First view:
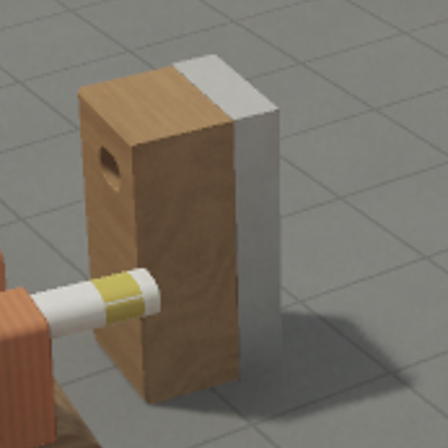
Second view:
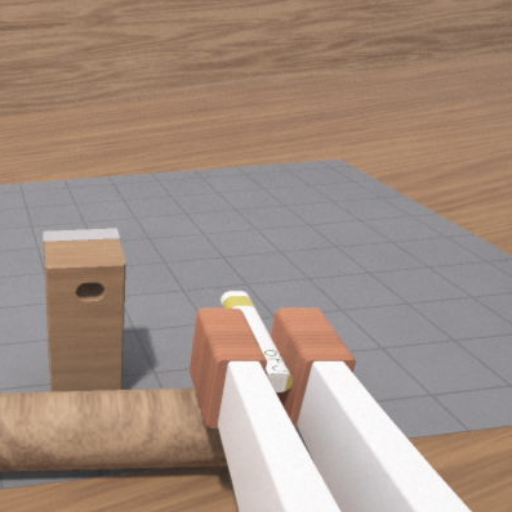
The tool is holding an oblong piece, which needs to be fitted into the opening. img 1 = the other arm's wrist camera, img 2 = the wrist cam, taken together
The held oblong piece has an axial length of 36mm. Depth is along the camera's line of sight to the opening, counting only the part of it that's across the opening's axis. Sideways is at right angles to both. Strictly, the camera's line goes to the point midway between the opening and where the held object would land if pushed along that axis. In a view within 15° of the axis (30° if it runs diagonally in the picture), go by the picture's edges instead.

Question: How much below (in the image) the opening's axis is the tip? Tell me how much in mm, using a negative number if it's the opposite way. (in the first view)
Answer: 18
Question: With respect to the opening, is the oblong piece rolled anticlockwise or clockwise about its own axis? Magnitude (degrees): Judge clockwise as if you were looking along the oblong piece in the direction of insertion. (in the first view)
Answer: Clockwise, 2 deg
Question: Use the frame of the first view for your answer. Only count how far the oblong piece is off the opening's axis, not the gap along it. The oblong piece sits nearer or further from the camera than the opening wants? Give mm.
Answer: Nearer, 32 mm.
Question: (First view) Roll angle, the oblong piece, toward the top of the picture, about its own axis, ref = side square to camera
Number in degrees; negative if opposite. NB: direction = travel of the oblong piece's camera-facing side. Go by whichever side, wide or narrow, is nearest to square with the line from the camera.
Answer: -34
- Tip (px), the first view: [150, 290]
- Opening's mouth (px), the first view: [109, 168]
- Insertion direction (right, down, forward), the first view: [0.92, -0.24, 0.32]
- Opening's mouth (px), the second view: [90, 292]
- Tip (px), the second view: [234, 299]
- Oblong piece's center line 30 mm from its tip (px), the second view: [267, 365]
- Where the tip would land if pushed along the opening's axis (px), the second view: [224, 282]
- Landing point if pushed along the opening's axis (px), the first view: [215, 272]
